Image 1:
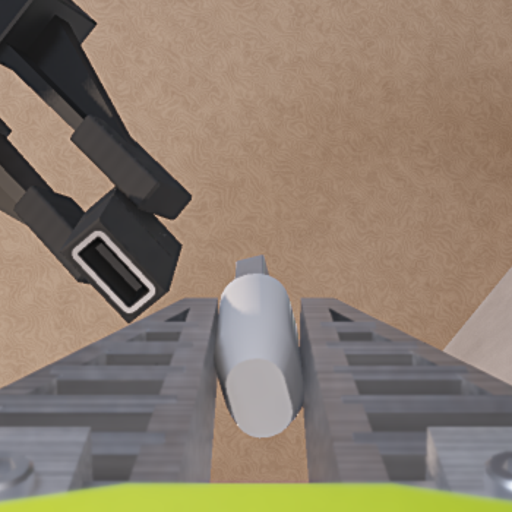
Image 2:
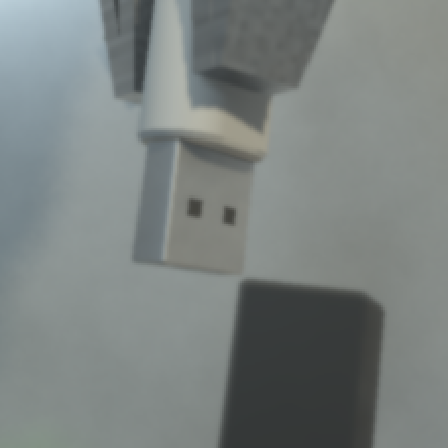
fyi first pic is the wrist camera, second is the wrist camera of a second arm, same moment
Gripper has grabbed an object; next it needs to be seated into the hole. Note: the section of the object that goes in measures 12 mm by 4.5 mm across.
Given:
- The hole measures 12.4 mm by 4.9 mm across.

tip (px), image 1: x=259, y=292
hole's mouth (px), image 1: x=114, y=272
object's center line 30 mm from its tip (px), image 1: x=259, y=372
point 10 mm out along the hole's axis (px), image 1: x=102, y=295
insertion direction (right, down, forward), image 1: [0.02, -0.25, 0.97]
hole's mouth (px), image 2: x=320, y=292
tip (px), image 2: x=189, y=269
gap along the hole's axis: 1.7 mm
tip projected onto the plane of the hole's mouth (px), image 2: x=187, y=286
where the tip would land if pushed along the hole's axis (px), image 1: x=259, y=288
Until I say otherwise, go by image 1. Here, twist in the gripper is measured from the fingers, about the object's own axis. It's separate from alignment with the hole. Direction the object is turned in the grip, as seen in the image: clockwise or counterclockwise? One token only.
counterclockwise
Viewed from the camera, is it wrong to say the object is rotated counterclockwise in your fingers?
No
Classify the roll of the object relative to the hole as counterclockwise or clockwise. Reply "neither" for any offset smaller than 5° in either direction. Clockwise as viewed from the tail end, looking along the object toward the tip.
clockwise
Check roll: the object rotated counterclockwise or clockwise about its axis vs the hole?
clockwise
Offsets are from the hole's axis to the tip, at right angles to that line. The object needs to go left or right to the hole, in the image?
Left
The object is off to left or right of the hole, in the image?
Right
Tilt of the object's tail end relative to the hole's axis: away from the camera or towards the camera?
towards
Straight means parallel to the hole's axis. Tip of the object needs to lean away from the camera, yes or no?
No
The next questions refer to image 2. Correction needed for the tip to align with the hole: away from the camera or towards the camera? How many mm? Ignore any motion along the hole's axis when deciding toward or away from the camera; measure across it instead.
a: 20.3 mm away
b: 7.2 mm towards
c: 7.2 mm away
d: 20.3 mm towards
d
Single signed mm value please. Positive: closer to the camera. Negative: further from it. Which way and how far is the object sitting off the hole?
-20.3
